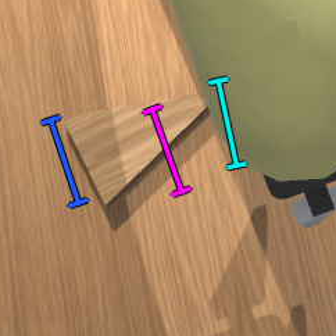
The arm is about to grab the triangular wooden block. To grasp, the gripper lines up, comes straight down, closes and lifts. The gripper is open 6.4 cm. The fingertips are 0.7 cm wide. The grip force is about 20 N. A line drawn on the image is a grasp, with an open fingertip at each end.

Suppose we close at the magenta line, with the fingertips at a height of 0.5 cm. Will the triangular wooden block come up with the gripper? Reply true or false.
false
